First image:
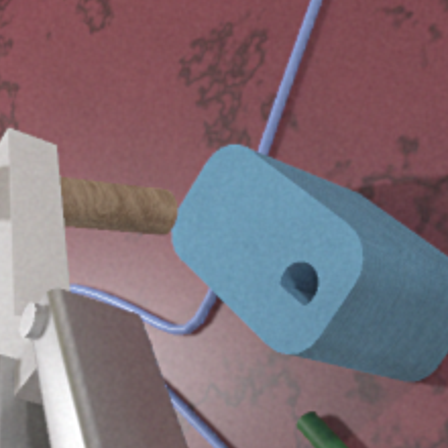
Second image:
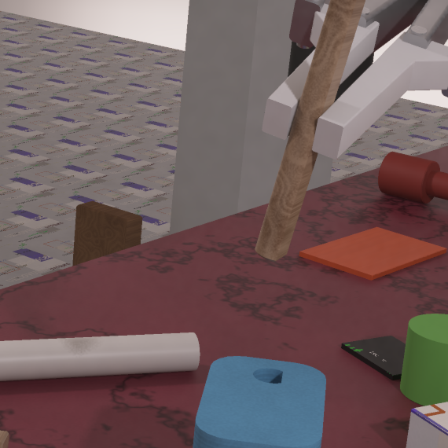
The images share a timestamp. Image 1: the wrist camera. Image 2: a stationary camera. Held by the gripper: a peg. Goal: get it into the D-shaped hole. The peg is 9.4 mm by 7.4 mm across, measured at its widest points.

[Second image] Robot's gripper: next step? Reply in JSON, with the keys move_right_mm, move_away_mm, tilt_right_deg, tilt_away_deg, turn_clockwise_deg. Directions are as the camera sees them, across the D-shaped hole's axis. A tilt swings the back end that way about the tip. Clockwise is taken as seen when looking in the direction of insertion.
{"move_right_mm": 3.3, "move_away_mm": 8.8, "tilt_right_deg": -10, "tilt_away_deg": 2, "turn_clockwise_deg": -18}
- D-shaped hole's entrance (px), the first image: x=298, y=284
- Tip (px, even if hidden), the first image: x=164, y=212
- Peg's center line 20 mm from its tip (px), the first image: x=82, y=204
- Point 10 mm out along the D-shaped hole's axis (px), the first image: x=269, y=275
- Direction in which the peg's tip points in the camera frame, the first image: [0.86, 0.12, 0.49]
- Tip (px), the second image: x=271, y=255
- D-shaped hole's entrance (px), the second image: x=271, y=375
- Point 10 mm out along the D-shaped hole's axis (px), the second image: x=274, y=341
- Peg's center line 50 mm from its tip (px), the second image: x=327, y=74
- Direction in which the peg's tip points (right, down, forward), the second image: [-0.27, 0.92, 0.29]
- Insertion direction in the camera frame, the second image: [-0.09, 0.96, 0.26]
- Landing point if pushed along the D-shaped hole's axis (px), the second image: x=257, y=387
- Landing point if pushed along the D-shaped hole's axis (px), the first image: x=280, y=250
